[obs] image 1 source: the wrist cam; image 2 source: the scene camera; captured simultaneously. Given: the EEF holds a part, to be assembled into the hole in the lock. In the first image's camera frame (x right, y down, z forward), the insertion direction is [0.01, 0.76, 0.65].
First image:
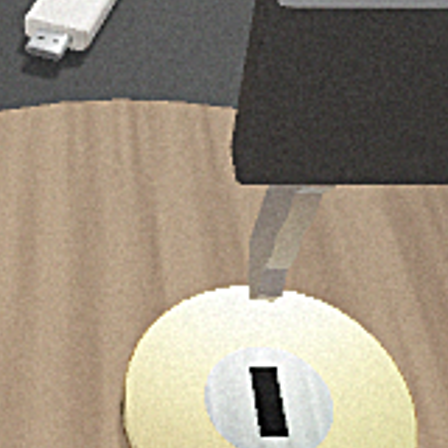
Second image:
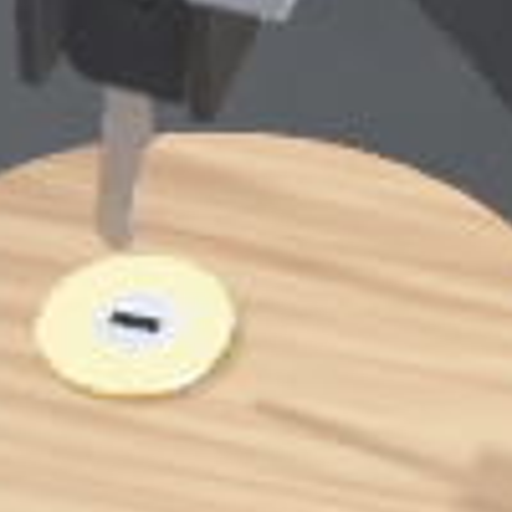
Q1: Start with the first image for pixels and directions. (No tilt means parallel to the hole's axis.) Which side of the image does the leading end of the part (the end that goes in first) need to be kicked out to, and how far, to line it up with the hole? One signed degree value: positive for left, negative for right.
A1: -5.6°

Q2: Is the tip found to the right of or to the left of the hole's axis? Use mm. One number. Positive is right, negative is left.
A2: -3

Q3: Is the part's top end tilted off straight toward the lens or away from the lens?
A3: Toward the lens, 6.5 degrees.

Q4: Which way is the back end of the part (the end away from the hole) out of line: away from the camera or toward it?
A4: Toward it
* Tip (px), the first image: (260, 290)
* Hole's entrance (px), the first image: (268, 400)
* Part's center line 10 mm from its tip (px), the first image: (282, 232)
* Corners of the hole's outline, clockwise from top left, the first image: (248, 367), (276, 366), (289, 436), (260, 436)
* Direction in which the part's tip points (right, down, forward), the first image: [-0.05, 0.66, 0.75]
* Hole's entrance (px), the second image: (135, 321)
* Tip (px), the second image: (119, 246)
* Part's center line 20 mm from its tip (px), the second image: (128, 144)
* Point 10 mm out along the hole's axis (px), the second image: (130, 274)
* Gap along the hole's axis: 19 mm
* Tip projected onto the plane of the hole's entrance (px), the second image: (128, 334)
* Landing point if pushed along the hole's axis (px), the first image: (239, 400)
